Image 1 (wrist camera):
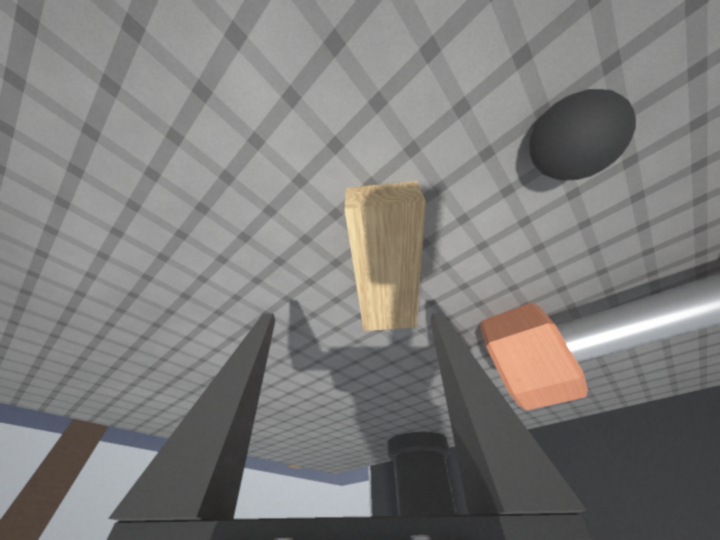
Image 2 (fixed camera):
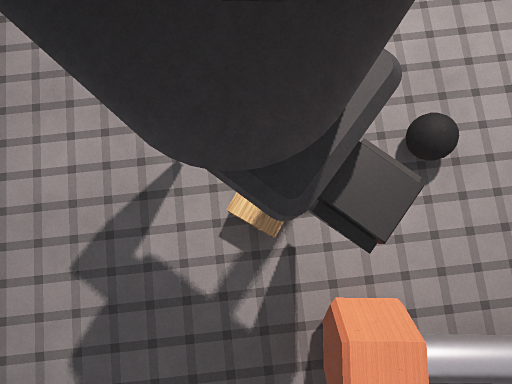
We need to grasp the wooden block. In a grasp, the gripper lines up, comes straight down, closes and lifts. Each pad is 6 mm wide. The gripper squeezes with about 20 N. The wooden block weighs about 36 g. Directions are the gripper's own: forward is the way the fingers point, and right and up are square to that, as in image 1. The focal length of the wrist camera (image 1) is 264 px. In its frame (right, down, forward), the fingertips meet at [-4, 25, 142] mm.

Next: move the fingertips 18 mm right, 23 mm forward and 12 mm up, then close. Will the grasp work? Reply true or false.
true

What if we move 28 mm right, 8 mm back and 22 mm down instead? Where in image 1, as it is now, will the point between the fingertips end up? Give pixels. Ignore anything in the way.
[401, 351]

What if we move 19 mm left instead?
[318, 316]

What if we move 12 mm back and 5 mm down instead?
[353, 340]

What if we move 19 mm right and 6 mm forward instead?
[388, 307]

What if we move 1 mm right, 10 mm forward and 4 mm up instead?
[355, 296]

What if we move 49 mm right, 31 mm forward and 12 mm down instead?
[427, 289]
